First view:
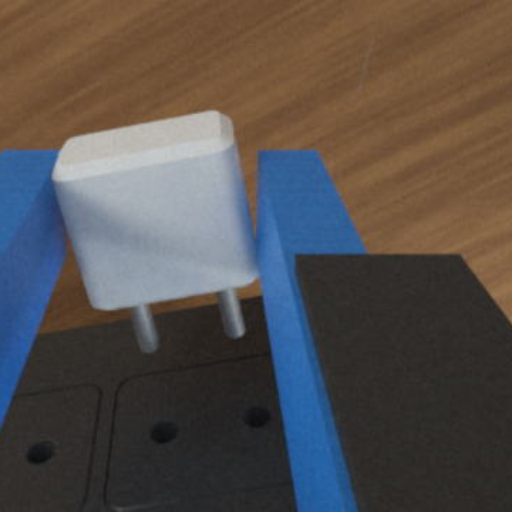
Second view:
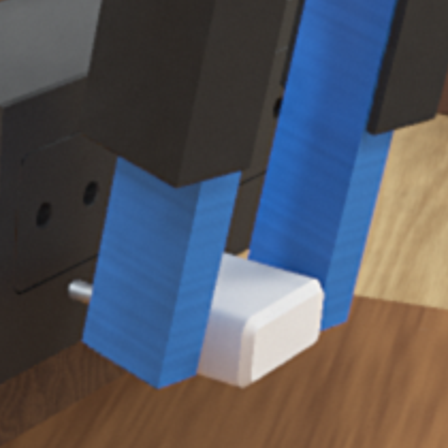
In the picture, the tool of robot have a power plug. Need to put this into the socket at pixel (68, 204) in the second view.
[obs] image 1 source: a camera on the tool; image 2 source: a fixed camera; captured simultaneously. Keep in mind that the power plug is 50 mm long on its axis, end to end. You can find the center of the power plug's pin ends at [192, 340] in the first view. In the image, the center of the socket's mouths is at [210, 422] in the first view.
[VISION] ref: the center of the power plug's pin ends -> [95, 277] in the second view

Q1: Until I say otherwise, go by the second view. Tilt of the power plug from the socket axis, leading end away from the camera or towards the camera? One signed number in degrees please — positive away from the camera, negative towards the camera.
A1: 0

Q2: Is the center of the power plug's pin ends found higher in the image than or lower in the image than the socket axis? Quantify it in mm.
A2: 14.0 mm lower

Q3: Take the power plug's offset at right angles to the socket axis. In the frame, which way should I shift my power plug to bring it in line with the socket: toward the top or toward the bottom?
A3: top

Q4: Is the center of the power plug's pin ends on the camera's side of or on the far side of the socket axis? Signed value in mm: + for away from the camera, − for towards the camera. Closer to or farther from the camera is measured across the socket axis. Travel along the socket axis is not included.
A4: +8.5

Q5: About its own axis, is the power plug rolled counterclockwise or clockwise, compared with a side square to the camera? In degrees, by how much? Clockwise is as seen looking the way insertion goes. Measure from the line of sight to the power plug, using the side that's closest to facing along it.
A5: 25° counterclockwise
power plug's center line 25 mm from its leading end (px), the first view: [168, 245]
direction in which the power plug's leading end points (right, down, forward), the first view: [0.20, 0.91, 0.36]
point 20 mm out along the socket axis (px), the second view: [143, 226]
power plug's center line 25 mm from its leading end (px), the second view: [189, 305]
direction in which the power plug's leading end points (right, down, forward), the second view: [-0.89, -0.27, 0.37]
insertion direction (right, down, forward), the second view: [-0.89, -0.27, 0.37]
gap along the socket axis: 7.2 mm
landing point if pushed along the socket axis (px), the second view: [68, 269]
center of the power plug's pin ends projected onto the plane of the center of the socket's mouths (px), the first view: [199, 365]
